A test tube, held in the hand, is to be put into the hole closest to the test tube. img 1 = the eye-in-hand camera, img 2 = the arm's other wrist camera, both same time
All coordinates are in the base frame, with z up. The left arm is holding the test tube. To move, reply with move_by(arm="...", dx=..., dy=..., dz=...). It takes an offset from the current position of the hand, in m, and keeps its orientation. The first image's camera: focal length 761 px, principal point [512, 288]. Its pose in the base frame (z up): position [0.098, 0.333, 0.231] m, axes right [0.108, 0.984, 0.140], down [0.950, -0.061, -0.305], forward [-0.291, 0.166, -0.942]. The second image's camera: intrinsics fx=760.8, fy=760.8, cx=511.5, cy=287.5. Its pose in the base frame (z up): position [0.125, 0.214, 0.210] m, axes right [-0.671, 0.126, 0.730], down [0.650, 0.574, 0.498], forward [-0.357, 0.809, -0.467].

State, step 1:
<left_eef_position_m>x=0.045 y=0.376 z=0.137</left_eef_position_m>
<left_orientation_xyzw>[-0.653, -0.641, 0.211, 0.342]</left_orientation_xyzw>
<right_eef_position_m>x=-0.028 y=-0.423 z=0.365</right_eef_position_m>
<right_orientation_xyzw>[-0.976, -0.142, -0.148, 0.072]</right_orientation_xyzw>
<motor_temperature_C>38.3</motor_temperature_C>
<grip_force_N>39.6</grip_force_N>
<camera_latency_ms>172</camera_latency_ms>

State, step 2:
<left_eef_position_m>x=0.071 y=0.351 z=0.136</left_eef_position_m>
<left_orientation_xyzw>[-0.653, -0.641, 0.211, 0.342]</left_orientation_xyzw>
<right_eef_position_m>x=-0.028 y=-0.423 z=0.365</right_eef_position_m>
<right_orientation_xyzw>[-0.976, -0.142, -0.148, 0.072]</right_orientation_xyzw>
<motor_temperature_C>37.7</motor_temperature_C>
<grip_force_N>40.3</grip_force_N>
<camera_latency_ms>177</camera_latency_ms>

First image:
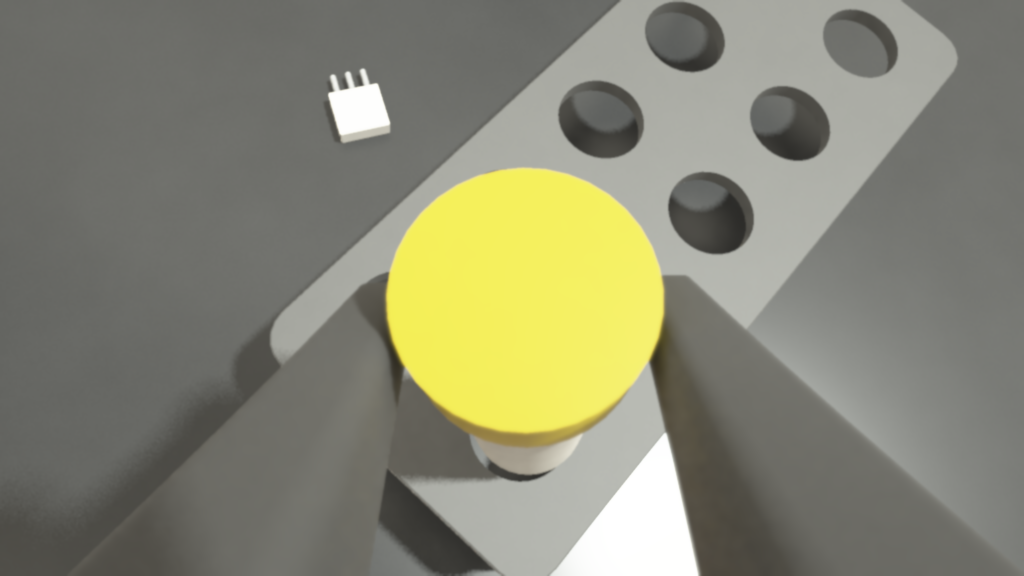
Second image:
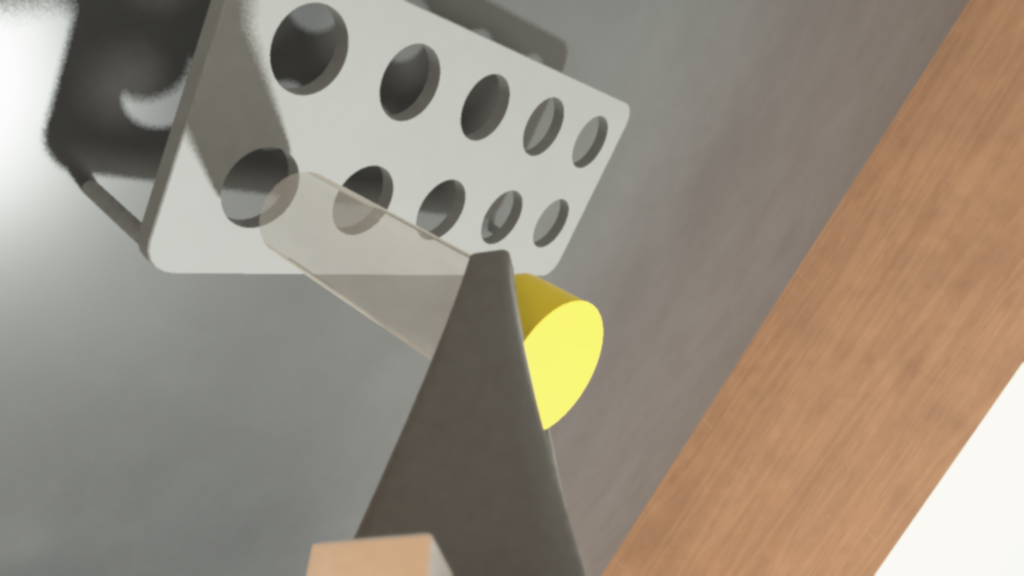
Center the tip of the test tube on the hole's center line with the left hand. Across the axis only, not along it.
move_by(arm="left", dx=0.000, dy=0.001, dz=0.000)

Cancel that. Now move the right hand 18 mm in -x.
move_by(arm="right", dx=-0.018, dy=0.000, dz=0.000)
